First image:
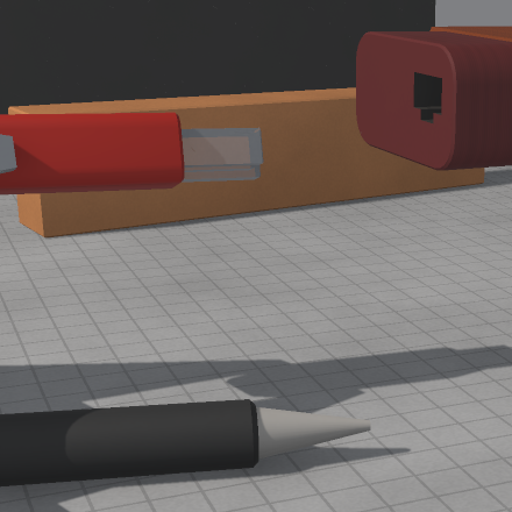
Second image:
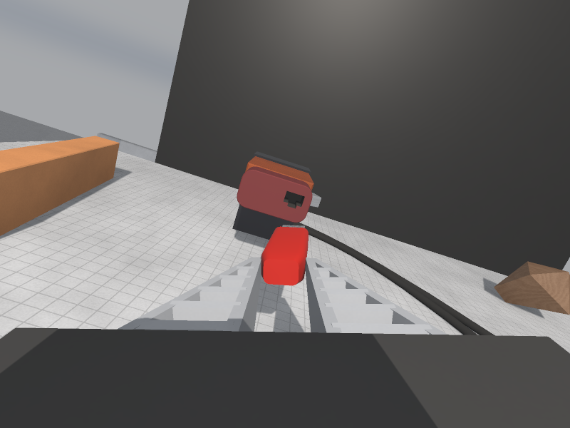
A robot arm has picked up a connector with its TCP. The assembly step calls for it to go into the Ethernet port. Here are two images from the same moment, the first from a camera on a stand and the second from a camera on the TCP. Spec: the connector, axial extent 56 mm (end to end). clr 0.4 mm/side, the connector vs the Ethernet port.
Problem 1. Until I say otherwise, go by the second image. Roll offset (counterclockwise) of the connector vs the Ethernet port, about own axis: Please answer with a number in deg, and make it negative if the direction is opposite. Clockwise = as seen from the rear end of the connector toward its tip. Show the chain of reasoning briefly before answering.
Across its tip, its midline runs from [283, 230] to [304, 231]
Matched to the Ethernet port, that would run from [283, 227] to [304, 234]
So it's rolled about 17° counterclockwise
Answer: 17
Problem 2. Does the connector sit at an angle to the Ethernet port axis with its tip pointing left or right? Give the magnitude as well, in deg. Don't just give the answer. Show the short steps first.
Tip at [293, 231]
50 mm back along its center line: [282, 266]
If it were straight, that would be at [296, 272]
The difference has a component of 14.1 px left
At about 2.62 px/mm, that's 14.1 / 2.62 = 5.4 mm
Its rear end leans asin(5.4 / 50) = 6° that way, so its tip points right
Answer: Right, 6°
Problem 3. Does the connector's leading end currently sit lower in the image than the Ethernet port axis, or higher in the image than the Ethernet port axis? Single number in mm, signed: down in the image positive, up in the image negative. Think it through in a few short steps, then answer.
Tip at [293, 231], Ethernet port at [294, 199]
Gap along the axis ≈ 38.0 mm
Pushed straight in, it lands at [292, 213]
Its miss has a component of 14.0 px down in the image
Scale that way ≈ 1.5 px/mm
Offset = 14.0 / 1.5 = 9.3 mm
Answer: 9.3
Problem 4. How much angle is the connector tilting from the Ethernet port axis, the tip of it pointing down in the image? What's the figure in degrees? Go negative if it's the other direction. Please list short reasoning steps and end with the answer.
Tip at [293, 231]
50 mm back along its center line: [282, 266]
If it were straight, that would be at [296, 272]
The difference has a component of 5.6 px up in the image
At about 2.42 px/mm, that's 5.6 / 2.42 = 2.3 mm
Its rear end leans asin(2.3 / 50) = 3° that way, so its tip points down in the image
Answer: 3
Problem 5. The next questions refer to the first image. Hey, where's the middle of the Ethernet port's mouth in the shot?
[427, 93]
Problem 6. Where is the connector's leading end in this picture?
[255, 149]
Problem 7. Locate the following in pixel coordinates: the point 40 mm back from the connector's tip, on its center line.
[33, 154]
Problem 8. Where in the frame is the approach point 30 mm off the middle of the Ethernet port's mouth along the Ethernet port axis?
[290, 98]
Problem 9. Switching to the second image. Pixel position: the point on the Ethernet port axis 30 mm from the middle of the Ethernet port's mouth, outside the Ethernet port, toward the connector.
[295, 210]
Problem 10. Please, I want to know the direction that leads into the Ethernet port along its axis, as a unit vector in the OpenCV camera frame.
[0.00, -0.25, 0.97]
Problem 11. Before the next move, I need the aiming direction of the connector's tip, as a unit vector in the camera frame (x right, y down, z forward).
[0.11, -0.21, 0.97]
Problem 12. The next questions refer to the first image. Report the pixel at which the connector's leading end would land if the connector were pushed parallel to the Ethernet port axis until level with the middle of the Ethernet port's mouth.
[430, 139]
